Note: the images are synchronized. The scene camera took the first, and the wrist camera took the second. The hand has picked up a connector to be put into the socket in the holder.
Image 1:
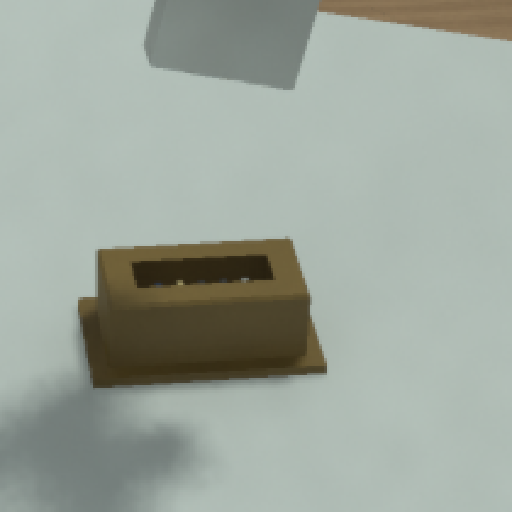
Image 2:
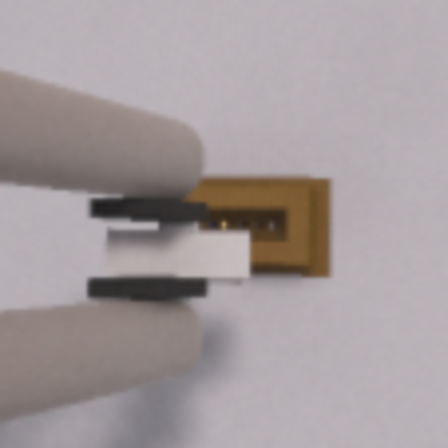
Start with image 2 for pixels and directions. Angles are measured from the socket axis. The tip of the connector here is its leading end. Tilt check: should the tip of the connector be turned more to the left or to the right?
right
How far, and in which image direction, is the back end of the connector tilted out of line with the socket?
14° to the right
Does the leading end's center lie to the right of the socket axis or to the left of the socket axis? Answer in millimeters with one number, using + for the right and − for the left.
-0.4
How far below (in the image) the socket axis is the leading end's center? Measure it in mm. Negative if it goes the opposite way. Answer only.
6.1
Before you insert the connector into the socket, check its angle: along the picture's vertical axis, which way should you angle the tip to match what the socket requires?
Up
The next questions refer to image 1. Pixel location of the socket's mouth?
(202, 270)
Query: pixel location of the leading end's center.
(217, 70)
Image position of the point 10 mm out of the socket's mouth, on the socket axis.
(205, 195)
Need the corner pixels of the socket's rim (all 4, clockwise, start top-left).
(130, 262), (266, 254), (274, 279), (136, 287)
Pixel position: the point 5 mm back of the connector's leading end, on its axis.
(230, 25)
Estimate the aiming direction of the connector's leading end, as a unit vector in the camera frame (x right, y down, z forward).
[-0.23, 0.83, 0.50]
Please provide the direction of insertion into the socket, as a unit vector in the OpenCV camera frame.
[-0.01, 0.79, 0.61]
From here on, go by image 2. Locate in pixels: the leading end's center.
(184, 265)
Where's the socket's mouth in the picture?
(237, 225)
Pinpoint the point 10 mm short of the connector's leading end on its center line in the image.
(181, 259)
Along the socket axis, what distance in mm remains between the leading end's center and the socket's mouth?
28.9 mm
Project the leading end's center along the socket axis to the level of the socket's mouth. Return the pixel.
(235, 263)
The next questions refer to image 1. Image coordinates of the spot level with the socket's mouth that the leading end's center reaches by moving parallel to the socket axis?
(207, 301)
